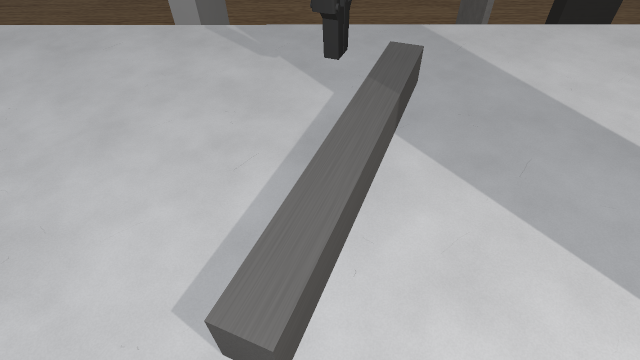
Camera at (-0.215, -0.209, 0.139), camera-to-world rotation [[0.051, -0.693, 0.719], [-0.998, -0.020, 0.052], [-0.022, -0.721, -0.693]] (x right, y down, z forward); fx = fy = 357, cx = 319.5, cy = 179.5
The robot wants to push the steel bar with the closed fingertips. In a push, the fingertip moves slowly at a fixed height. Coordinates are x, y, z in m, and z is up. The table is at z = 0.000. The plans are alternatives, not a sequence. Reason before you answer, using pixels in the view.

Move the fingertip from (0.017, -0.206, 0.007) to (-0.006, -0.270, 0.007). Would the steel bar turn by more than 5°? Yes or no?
Center of mass: (355, 151)
Path: (336, 89) to (431, 108)
Looking along the push, its line passes 0.071 m left of the center of mass.
Pushing on the left turns it clockwise.
Answer: Yes

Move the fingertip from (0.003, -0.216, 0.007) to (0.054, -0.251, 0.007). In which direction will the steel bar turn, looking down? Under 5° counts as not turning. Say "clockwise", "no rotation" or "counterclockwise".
Center of mass: (355, 151)
Path: (350, 100) to (394, 65)
Looking along the push, its line passes 0.038 m left of the center of mass.
The fingertip meets that side 75° from head-on, so it slides along it, and the force ends up near the center of mass.
Answer: no rotation

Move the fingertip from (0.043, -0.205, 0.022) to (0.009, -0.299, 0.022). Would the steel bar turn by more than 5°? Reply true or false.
Center of mass: (355, 151)
Path: (335, 53) to (477, 75)
Looking along the push, its line passes 0.095 m left of the center of mass.
Pushing on the left turns it clockwise.
Answer: true

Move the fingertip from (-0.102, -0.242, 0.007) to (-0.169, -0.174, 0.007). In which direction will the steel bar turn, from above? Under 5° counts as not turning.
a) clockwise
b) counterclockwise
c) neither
Center of mass: (355, 151)
Path: (407, 217) to (237, 356)
Looking along the push, its line passes 0.046 m left of the center of mass.
Pushing on the left turns it clockwise.
Answer: a

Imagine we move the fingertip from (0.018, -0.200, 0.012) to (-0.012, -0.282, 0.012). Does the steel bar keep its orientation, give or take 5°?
Center of mass: (355, 151)
Path: (328, 82) to (454, 105)
Looking along the push, its line passes 0.069 m left of the center of mass.
Pushing on the left turns it clockwise.
Answer: No

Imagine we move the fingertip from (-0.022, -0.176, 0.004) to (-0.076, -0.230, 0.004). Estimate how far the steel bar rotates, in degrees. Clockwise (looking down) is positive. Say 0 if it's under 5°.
Center of mass: (355, 151)
Path: (289, 124) to (378, 183)
Looking along the push, its line passes 0.001 m right of the center of mass.
That leaves almost no lever to turn it.
Answer: 0
